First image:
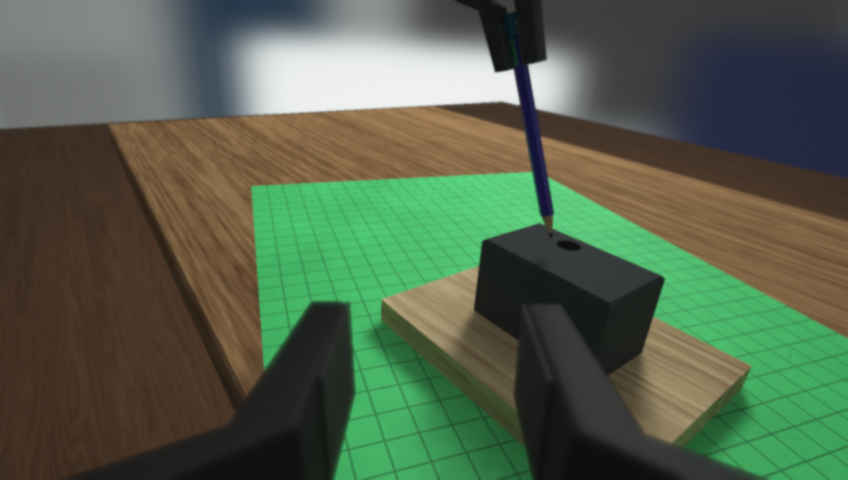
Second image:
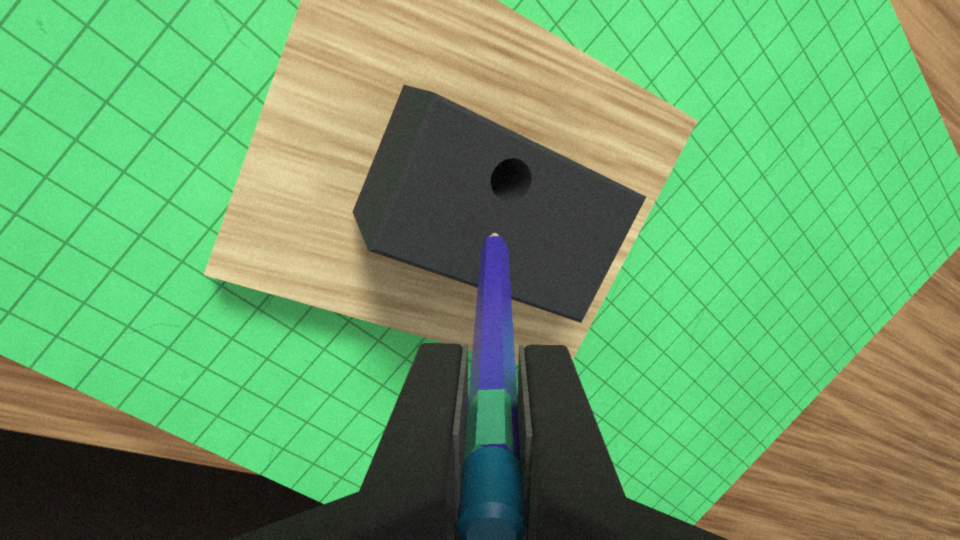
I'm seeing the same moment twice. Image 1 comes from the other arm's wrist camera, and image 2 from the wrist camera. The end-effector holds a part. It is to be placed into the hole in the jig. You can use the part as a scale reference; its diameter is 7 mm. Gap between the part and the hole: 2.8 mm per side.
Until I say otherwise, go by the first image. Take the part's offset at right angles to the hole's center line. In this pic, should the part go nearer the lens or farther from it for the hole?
Farther
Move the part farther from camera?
Yes
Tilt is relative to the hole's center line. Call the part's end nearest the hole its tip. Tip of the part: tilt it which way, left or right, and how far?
19° to the left
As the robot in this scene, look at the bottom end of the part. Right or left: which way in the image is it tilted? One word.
right
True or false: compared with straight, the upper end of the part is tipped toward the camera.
False
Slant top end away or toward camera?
toward
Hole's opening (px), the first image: (568, 245)
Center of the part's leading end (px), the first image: (551, 238)
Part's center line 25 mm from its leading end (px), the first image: (542, 190)
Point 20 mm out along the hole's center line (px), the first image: (576, 210)
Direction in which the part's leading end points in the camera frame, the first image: [0.24, 0.94, 0.26]
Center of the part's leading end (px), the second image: (494, 233)
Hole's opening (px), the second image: (511, 180)
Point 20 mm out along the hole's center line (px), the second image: (539, 195)
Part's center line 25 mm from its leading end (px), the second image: (494, 263)
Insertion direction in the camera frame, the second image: [-0.31, -0.34, 0.89]
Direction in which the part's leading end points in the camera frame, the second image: [0.03, -0.35, 0.94]
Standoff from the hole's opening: 7.3 mm
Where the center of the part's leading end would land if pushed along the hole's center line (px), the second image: (486, 226)
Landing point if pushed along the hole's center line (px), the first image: (548, 251)
